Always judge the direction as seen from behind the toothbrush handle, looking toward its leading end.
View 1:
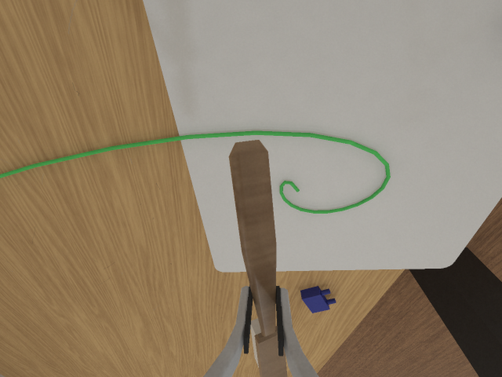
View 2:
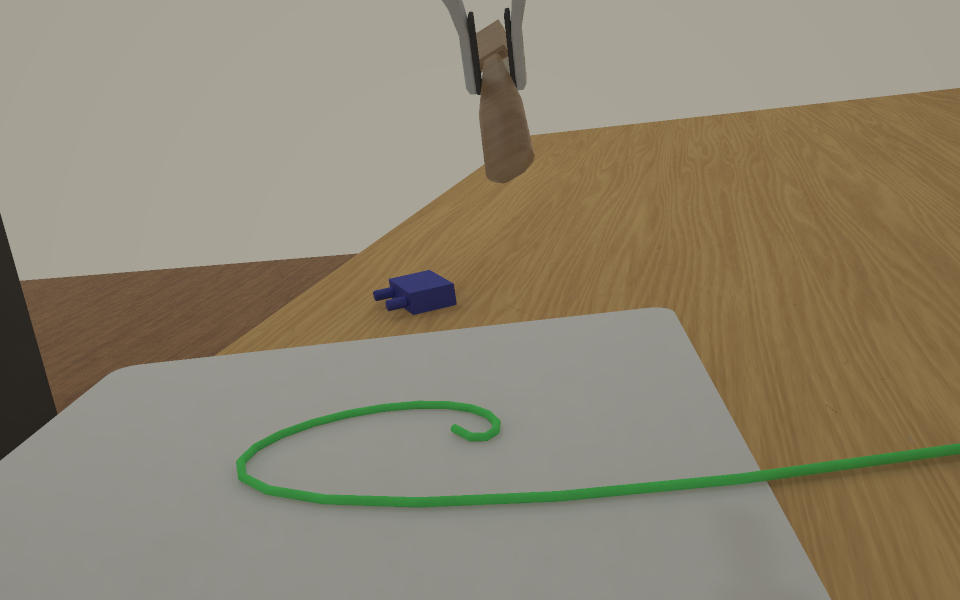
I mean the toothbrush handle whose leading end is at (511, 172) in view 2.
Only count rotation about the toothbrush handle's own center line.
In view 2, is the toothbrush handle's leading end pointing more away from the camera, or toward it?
Toward
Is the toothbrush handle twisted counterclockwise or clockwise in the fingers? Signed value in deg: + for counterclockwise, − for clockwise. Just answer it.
-25
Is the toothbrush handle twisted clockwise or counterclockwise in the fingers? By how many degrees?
25° clockwise
